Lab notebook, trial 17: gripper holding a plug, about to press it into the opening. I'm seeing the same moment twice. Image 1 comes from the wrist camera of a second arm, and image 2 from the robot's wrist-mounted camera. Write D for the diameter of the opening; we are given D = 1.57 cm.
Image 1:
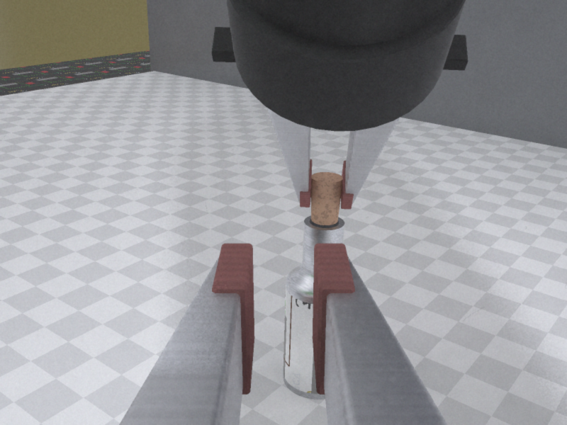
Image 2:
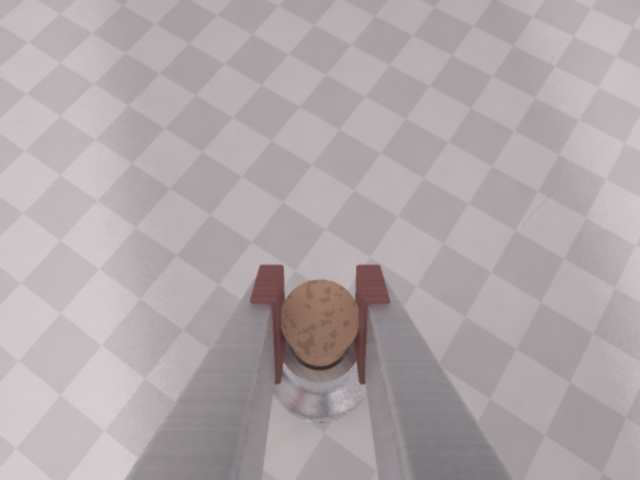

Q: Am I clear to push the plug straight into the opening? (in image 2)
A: Yes. It's lined up and straight, so push it straight in.
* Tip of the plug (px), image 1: [324, 219]
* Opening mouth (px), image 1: [324, 221]
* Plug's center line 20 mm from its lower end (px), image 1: [326, 184]
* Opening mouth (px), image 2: [319, 338]
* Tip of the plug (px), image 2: [319, 337]
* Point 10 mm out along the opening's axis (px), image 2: [319, 331]
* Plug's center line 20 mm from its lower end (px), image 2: [319, 321]
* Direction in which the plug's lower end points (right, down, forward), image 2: [0.00, 0.36, 0.93]
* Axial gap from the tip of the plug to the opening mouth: 1.2 mm
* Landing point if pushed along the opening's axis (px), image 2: [319, 338]
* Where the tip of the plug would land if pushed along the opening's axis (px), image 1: [324, 221]
